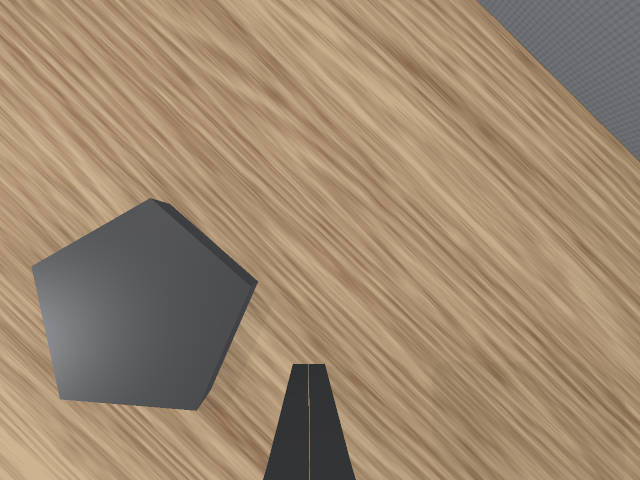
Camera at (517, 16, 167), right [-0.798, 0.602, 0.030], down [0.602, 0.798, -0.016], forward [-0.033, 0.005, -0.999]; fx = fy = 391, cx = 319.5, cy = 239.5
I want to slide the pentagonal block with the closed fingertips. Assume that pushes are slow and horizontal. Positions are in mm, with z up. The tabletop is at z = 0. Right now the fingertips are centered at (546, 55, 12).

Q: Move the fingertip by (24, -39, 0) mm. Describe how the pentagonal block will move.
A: It slides along with almost no turn.
